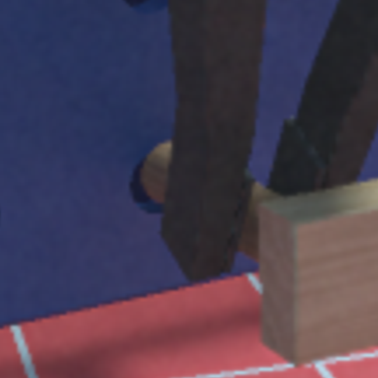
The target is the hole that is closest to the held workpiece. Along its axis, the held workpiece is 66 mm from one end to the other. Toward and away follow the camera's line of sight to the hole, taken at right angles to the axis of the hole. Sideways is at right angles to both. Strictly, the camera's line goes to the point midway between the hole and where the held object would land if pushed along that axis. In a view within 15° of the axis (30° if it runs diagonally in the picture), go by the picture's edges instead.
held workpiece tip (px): (169, 172)
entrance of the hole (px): (160, 182)
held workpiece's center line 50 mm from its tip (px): (308, 251)
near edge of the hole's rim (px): (135, 167)
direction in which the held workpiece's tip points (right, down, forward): [-0.47, -0.31, 0.83]
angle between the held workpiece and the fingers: 63 degrees
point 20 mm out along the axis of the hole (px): (209, 211)
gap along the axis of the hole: 0.26 cm
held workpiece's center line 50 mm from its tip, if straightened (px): (308, 251)
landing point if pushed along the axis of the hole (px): (163, 168)
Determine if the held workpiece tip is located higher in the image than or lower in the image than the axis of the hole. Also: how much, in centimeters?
higher, 0.25 cm
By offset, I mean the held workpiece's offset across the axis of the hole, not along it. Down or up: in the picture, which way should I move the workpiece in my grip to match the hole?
down
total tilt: 0 degrees
